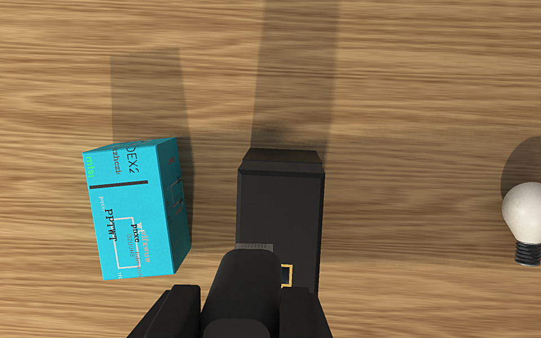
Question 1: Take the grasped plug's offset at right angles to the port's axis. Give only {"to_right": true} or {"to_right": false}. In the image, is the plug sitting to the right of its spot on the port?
{"to_right": false}
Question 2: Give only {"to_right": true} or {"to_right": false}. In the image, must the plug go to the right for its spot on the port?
{"to_right": true}
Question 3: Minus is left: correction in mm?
7.7 mm
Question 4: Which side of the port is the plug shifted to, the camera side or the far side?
The camera side, 19.8 mm.
